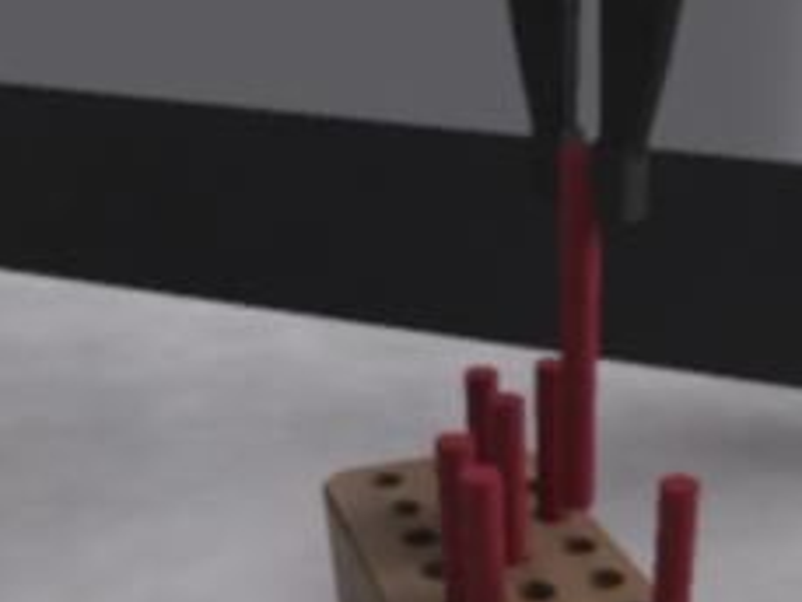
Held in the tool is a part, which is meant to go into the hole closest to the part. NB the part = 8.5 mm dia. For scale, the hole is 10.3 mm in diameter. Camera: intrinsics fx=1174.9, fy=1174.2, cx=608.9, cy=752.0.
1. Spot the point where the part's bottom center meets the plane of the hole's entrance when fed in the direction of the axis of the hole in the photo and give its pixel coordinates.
(577, 544)
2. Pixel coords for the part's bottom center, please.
(577, 503)
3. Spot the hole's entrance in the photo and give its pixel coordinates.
(577, 545)
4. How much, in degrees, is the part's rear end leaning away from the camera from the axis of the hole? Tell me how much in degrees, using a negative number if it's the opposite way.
0
